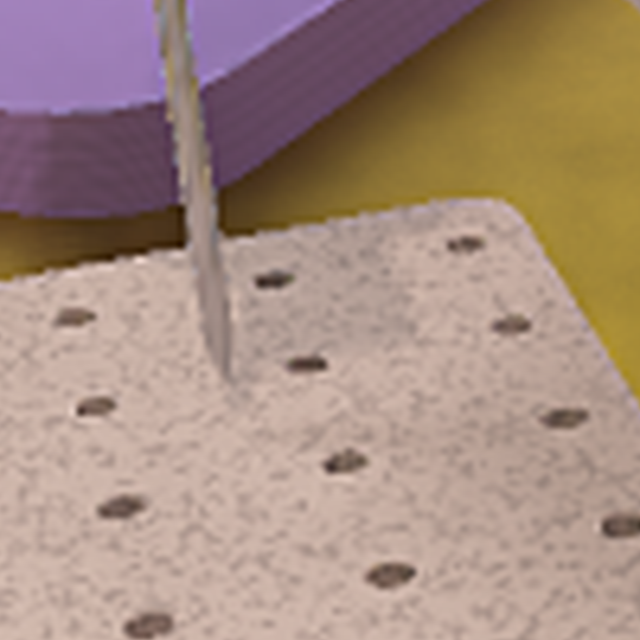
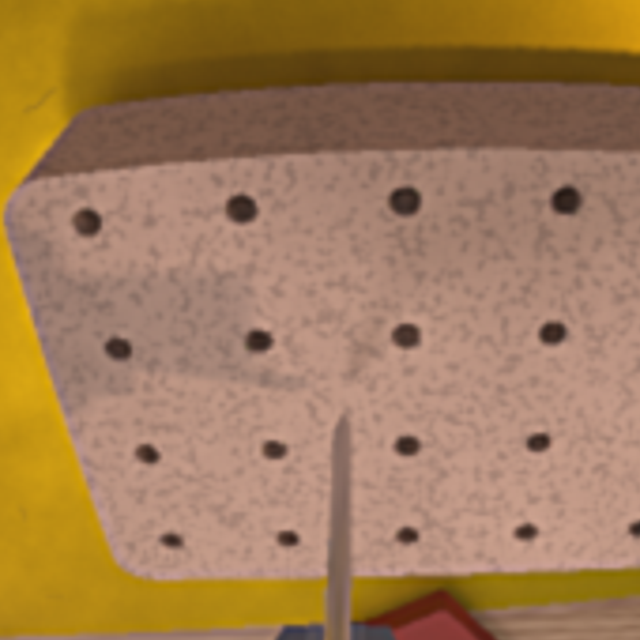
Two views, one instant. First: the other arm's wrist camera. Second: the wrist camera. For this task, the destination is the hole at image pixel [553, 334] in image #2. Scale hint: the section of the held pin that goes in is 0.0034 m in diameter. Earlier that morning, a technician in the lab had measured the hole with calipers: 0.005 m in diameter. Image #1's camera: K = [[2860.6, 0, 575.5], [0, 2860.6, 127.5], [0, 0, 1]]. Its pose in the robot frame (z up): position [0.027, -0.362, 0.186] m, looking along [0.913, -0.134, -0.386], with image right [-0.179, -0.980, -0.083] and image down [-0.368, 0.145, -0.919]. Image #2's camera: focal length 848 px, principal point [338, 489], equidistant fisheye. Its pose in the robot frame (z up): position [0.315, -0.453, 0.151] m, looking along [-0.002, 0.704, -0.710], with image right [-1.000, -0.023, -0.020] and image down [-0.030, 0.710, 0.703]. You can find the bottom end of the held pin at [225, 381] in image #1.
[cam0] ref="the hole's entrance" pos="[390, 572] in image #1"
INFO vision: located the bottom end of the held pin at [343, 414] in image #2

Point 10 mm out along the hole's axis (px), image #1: [379, 487]
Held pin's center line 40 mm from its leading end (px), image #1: [176, 47]
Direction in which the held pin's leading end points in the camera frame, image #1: [0.08, 0.92, 0.39]
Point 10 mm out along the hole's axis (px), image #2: [564, 369]
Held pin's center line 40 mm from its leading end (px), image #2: [338, 603]
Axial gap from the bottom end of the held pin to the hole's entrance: 6.8 mm
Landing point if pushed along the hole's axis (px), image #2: [343, 389]
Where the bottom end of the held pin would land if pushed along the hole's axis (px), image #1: [233, 434]

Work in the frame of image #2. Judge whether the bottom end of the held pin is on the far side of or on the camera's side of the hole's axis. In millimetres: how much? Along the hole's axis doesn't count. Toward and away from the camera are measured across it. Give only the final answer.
Far side, 6.0 mm

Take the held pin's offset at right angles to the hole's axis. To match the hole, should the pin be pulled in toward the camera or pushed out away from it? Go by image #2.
Pulled in

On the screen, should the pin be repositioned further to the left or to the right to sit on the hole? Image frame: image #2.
It should be repositioned further to the right.
